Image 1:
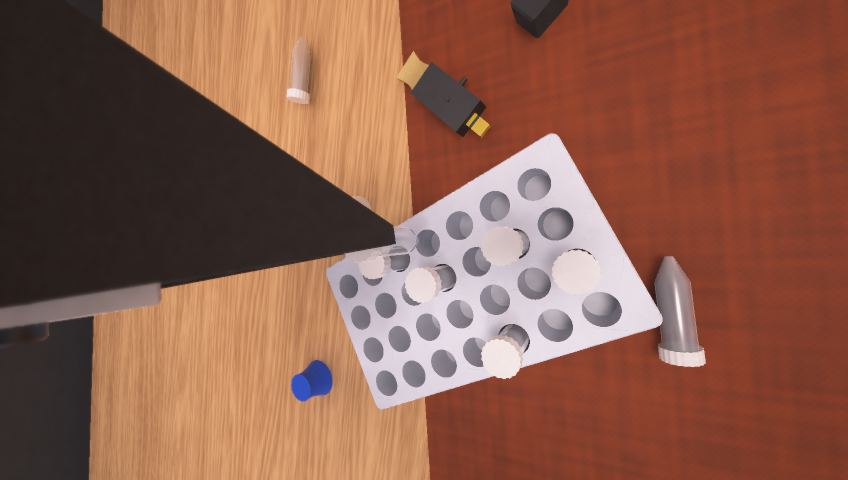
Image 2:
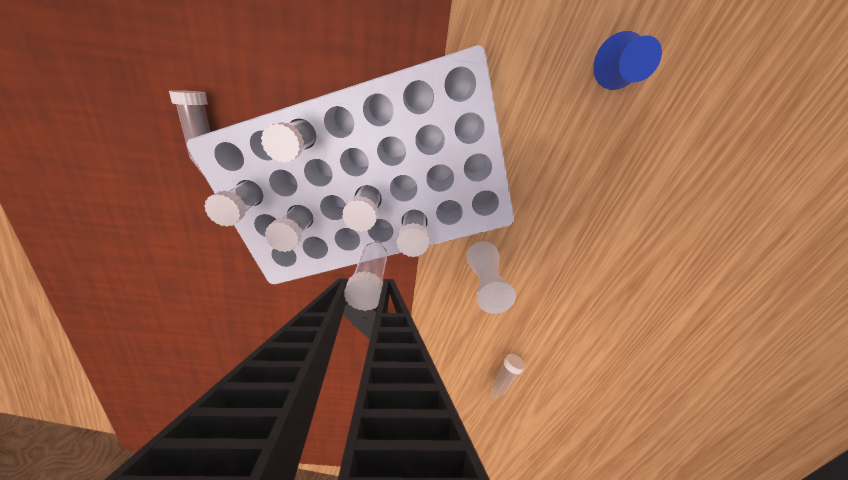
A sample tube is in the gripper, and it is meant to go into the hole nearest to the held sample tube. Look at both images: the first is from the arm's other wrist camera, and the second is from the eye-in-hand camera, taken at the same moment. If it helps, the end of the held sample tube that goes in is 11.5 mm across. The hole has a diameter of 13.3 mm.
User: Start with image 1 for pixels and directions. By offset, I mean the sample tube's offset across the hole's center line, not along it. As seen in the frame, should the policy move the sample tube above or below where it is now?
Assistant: Below
